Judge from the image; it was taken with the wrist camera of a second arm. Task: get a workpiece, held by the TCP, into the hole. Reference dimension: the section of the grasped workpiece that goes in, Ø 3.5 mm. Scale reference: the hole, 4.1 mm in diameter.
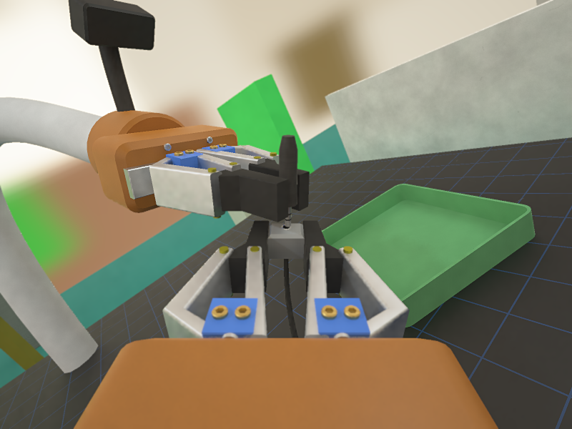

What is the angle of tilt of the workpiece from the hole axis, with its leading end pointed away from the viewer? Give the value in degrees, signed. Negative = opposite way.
-5
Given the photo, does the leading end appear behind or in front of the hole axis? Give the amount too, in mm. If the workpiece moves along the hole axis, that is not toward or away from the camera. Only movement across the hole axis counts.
0.6 mm behind
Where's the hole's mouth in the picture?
(286, 227)
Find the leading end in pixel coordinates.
(288, 226)
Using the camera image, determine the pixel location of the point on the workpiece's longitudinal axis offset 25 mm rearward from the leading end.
(288, 185)
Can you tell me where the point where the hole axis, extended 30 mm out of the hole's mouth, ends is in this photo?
(286, 178)
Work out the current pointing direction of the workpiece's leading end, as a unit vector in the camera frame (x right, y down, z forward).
[0.00, 0.91, 0.41]
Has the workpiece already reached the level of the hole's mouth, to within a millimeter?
Yes
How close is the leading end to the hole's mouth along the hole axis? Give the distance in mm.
0.2 mm
